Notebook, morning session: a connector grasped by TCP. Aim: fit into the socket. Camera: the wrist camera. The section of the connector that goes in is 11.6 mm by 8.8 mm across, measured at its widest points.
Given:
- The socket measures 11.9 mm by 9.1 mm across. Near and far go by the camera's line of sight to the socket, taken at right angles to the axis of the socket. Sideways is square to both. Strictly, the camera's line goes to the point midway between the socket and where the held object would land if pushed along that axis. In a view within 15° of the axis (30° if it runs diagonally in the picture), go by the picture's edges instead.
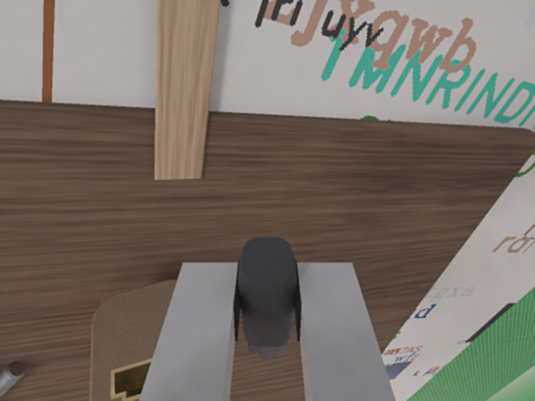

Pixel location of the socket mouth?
(134, 377)
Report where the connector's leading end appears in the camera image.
(267, 342)
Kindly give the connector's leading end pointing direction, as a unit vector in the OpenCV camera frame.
[0.00, 0.65, 0.76]
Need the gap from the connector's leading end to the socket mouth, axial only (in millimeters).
3 mm
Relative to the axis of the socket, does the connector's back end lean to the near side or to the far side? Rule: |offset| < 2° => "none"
Near side
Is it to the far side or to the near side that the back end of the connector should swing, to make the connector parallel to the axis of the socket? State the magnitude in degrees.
Far side, 6°
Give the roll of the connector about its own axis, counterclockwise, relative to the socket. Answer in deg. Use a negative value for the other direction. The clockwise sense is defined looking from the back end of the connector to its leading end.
-16
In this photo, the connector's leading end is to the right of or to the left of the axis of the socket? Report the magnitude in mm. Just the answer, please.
Right, 42 mm
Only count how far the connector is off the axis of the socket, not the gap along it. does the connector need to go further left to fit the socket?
yes
